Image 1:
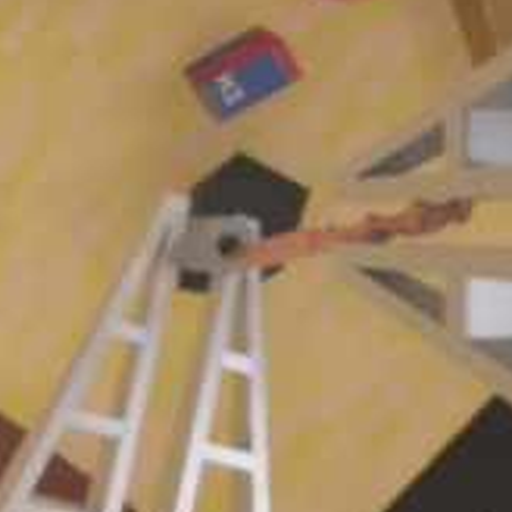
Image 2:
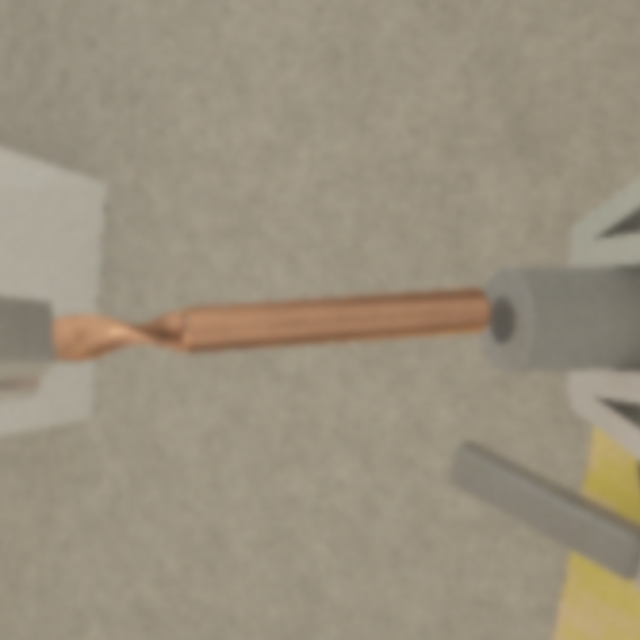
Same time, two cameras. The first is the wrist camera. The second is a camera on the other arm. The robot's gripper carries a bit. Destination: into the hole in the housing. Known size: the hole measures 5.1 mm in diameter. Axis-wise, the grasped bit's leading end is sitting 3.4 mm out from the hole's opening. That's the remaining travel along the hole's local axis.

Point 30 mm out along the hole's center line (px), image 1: (303, 250)
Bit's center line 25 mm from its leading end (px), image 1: (298, 245)
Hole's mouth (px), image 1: (229, 245)
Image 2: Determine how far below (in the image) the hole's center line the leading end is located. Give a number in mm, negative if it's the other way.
-1
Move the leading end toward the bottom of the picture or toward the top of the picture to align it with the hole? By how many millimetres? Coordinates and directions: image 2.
Down, 1 mm
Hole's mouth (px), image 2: (502, 320)
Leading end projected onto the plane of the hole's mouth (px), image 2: (513, 309)
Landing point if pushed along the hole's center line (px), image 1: (232, 258)
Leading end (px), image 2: (483, 309)
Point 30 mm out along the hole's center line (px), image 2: (225, 324)
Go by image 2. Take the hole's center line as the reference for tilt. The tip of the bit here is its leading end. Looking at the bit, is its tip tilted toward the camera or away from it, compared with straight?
toward
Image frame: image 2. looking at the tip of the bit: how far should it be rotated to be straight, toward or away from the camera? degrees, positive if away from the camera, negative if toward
+6.7°
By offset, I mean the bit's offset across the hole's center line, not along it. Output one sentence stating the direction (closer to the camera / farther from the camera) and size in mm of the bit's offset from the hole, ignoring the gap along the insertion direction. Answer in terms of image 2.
The bit is 2 mm closer to the camera.
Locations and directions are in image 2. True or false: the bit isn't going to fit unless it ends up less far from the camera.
False
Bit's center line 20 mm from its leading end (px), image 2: (291, 323)
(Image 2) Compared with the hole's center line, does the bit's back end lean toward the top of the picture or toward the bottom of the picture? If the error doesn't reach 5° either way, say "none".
none
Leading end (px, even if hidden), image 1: (239, 259)
